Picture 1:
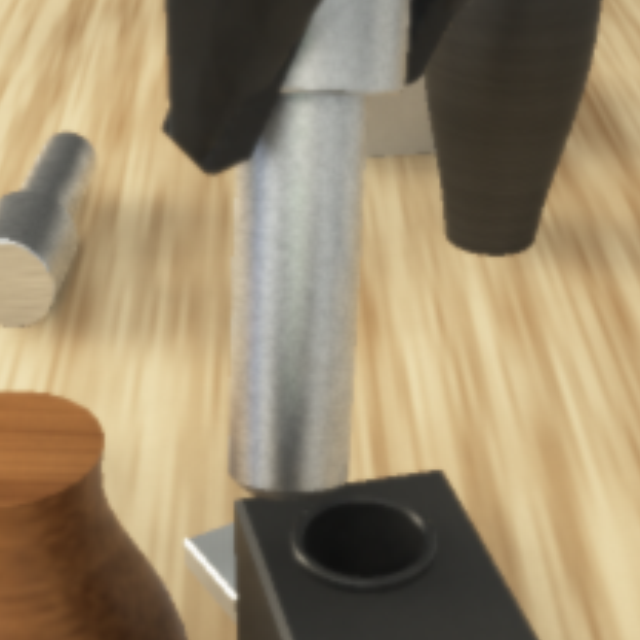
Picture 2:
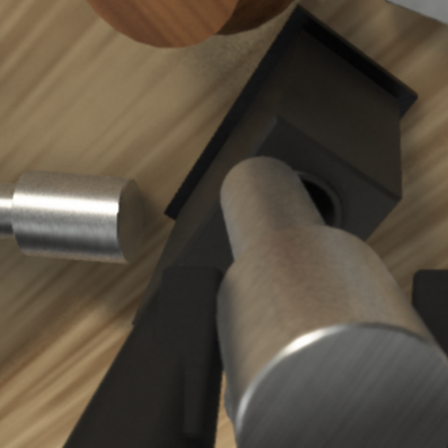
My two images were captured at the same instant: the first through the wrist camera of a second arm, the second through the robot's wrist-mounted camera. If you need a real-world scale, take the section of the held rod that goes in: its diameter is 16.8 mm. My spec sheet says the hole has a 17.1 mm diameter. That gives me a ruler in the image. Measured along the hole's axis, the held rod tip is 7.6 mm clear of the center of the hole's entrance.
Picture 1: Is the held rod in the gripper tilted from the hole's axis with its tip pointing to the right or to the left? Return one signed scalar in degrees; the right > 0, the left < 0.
-1
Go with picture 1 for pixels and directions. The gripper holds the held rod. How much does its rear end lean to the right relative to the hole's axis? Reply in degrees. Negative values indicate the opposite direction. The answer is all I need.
1
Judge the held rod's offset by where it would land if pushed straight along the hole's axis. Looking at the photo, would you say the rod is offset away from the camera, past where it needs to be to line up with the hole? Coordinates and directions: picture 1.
Yes
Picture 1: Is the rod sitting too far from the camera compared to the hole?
Yes
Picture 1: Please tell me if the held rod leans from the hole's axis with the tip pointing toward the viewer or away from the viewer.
toward
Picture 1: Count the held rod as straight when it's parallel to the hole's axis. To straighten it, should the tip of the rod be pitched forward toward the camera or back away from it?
The tip should be pitched back away from the camera.
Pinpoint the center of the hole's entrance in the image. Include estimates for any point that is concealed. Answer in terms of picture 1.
(364, 535)
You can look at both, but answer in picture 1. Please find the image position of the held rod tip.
(288, 486)
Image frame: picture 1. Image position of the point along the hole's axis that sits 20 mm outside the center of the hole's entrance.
(369, 417)
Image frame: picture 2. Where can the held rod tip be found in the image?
(261, 194)
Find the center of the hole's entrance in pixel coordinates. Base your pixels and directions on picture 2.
(296, 214)
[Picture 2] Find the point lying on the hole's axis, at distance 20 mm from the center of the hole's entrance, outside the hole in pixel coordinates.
(286, 265)
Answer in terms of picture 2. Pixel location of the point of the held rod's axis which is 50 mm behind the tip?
(302, 298)
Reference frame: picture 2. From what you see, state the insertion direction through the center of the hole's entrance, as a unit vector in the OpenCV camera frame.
[0.00, -0.63, 0.78]
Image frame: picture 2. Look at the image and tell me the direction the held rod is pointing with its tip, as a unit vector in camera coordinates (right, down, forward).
[-0.27, -0.47, 0.84]
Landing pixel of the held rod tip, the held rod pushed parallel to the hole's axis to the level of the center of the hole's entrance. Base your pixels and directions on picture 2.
(266, 177)
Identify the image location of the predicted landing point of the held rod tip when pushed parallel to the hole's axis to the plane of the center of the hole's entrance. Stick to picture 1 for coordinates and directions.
(287, 529)
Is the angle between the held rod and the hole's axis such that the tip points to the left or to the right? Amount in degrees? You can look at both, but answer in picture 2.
left, 12°
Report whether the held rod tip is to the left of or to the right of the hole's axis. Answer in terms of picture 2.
left
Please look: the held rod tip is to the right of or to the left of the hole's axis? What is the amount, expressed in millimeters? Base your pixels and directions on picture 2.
left, 8.1 mm
